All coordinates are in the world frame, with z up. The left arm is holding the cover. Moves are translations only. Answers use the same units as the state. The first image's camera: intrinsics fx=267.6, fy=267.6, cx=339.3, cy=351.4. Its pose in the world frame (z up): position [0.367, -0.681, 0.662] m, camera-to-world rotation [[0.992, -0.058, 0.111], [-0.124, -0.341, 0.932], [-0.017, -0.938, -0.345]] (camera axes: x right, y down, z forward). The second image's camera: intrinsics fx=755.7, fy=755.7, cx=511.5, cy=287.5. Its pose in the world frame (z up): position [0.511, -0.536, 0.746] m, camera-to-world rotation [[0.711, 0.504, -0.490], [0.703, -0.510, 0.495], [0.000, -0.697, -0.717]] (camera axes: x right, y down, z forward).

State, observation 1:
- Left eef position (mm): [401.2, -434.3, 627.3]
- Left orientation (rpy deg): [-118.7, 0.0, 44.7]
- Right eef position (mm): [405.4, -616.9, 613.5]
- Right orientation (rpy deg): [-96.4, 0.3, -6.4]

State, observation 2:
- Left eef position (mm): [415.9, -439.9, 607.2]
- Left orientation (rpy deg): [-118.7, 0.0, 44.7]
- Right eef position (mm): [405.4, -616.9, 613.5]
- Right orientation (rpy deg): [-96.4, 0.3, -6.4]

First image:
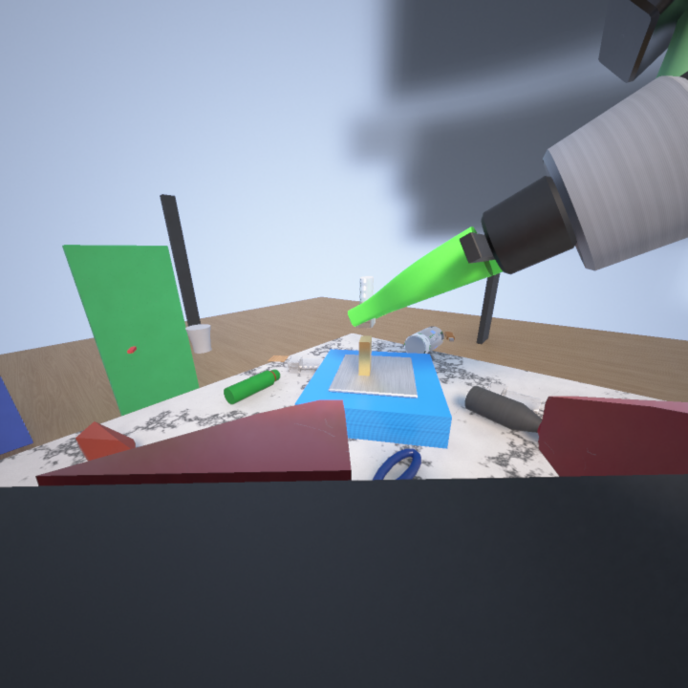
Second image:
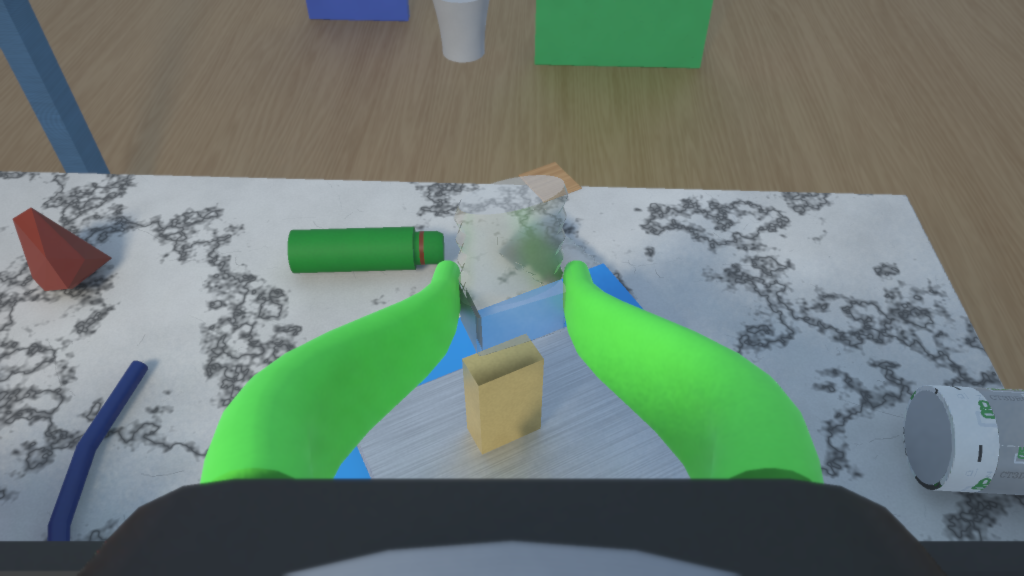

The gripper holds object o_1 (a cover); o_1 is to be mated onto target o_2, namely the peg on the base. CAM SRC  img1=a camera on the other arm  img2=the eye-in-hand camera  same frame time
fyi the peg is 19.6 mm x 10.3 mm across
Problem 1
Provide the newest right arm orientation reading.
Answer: [-96.4, 0.3, -6.4]
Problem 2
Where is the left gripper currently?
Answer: [415.9, -439.9, 607.2]
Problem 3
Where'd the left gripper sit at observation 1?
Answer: [401.2, -434.3, 627.3]
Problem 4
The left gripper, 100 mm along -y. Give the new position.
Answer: [415.9, -539.9, 607.2]
